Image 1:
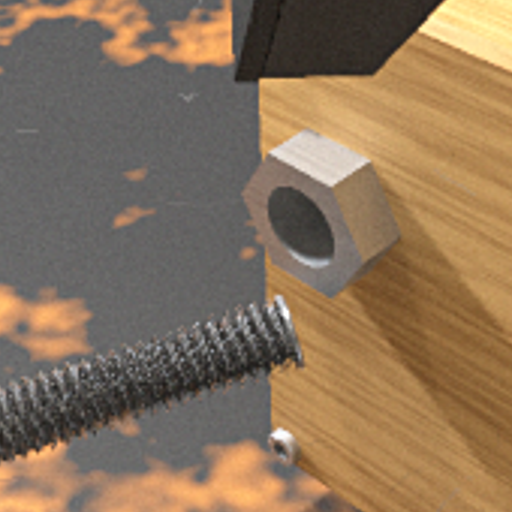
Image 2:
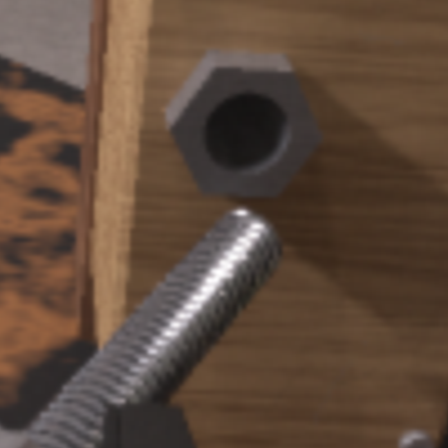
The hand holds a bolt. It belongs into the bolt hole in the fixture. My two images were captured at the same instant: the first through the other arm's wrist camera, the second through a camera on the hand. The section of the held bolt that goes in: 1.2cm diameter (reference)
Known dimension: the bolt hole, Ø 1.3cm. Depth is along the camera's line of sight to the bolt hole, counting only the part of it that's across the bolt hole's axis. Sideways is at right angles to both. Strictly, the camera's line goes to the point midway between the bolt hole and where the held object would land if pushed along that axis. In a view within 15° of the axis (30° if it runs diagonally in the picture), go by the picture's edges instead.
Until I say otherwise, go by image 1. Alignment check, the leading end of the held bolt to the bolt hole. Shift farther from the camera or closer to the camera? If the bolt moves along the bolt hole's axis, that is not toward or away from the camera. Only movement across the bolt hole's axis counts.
closer

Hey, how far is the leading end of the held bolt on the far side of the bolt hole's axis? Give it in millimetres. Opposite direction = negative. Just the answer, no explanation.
11.6

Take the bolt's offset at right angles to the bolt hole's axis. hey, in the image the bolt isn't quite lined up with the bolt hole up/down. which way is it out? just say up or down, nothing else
down

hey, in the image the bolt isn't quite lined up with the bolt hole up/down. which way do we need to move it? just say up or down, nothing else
up

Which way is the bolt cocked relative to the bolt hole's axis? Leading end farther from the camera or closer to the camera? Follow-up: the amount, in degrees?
closer, 29°

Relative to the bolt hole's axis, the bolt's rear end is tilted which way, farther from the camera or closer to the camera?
farther

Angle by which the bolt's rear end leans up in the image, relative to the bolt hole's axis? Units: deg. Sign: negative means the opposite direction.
17
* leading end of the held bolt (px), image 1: [293, 330]
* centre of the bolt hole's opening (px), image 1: [300, 227]
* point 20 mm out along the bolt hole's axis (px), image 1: [199, 296]
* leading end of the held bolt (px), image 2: [249, 243]
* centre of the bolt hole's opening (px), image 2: [246, 133]
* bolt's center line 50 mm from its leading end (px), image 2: [83, 433]
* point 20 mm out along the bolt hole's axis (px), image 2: [265, 185]
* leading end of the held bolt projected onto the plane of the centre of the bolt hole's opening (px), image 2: [245, 232]
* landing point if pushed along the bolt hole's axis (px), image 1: [311, 318]

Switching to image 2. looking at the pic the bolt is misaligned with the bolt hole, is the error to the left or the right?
to the left

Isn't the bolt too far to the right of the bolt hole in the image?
No
